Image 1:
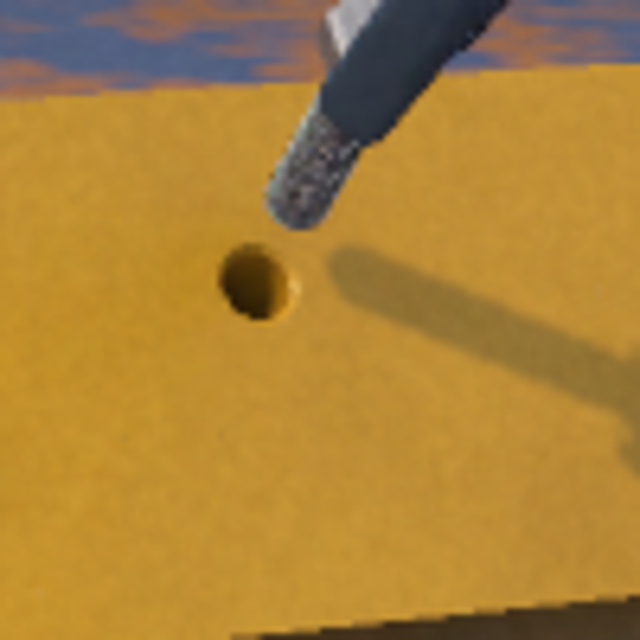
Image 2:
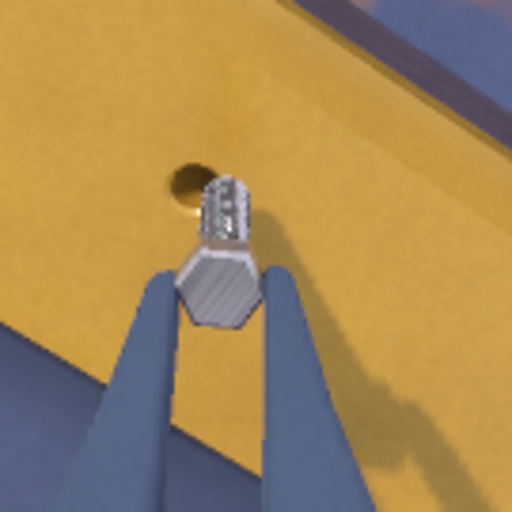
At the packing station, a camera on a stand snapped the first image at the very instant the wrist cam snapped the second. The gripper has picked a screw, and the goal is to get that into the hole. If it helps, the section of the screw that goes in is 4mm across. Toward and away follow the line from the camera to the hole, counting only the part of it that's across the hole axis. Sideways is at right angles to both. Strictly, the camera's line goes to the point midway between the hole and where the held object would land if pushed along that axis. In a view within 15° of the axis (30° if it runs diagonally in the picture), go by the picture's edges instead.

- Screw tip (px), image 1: [295, 203]
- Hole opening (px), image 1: [259, 283]
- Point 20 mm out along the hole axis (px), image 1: [388, 158]
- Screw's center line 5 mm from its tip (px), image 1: [319, 160]
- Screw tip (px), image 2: [226, 198]
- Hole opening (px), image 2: [195, 190]
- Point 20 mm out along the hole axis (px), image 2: [173, 323]
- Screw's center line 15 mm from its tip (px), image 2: [221, 271]
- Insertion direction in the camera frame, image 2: [0.06, -0.62, 0.79]
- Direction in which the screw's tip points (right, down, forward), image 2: [0.01, -0.48, 0.88]
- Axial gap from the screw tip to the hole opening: 4.4 mm
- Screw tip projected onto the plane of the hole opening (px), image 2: [230, 171]
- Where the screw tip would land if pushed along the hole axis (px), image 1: [268, 230]
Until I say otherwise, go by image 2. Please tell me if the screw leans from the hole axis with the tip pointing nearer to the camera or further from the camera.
Further
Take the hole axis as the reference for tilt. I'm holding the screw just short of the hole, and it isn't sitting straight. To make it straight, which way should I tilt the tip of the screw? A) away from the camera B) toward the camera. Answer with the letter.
B
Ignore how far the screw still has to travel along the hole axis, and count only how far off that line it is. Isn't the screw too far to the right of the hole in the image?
Yes
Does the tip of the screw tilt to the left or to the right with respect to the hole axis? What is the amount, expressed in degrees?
Left, 1 deg
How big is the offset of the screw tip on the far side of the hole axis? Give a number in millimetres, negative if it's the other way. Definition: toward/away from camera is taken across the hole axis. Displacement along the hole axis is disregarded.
-2.3
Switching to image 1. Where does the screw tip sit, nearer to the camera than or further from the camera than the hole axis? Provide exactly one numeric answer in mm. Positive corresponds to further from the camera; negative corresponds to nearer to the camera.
3.0
